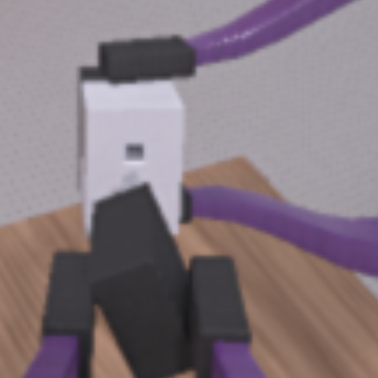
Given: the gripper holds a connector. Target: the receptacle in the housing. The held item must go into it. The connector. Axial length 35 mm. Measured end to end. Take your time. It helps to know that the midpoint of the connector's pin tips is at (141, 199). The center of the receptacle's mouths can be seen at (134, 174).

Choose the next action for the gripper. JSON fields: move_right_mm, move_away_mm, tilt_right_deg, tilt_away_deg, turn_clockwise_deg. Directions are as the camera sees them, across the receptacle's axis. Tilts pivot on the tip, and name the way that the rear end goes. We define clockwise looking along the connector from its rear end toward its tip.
{"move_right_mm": 0.1, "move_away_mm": 0.0, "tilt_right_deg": 6, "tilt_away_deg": 4, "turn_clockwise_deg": 24}
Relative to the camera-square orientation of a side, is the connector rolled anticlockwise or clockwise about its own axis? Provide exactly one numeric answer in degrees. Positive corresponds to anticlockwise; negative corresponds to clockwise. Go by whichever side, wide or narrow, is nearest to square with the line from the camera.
+21
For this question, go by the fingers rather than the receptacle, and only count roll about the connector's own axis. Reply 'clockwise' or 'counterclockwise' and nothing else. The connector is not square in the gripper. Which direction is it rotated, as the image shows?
counterclockwise
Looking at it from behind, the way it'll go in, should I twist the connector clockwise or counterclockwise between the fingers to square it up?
clockwise
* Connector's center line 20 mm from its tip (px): (143, 263)
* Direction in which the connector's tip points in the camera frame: [0.05, -0.26, 0.96]
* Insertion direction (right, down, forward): [-0.07, -0.29, 0.95]
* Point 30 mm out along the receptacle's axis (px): (161, 270)
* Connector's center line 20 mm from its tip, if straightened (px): (160, 267)
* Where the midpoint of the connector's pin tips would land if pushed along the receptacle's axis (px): (133, 174)
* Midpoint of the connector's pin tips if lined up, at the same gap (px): (141, 199)
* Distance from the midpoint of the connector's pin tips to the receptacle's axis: 0.1 mm
